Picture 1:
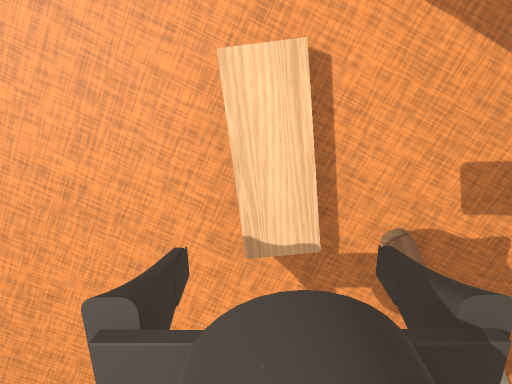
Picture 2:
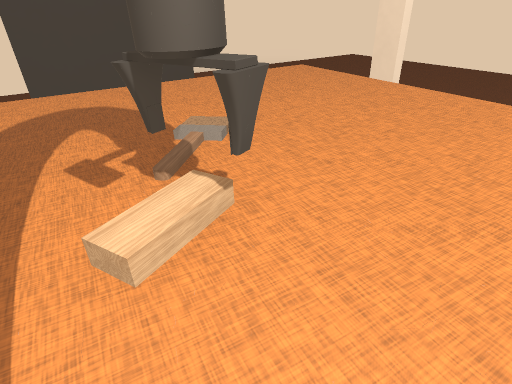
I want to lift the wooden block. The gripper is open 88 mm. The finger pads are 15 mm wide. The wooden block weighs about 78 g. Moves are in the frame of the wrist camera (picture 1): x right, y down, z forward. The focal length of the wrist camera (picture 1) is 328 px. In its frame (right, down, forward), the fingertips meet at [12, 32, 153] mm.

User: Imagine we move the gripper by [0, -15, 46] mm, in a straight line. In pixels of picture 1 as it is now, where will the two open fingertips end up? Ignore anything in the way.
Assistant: [204, 221] and [349, 220]

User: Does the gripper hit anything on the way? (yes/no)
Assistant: no
